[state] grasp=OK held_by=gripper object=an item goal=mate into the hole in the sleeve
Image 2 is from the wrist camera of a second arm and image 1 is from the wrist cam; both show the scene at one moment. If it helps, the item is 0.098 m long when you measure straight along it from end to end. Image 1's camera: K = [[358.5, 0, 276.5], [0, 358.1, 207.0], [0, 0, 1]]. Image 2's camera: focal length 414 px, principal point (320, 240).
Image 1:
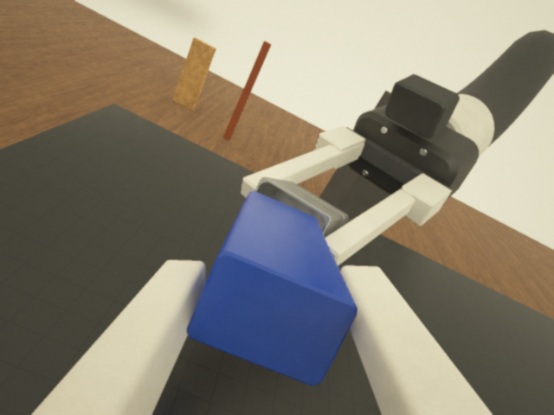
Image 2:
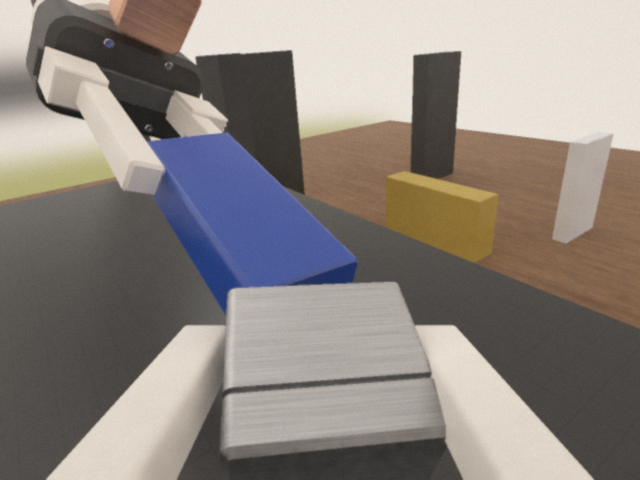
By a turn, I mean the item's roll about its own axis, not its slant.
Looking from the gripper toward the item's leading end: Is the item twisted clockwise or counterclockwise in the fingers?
clockwise
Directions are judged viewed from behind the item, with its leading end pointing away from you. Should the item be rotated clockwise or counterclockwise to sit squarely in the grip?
counterclockwise
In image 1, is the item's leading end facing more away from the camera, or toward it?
away
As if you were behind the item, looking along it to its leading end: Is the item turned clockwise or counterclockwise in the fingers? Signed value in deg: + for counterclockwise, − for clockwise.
-22
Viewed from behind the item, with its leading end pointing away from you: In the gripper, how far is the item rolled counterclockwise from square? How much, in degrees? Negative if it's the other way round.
-22
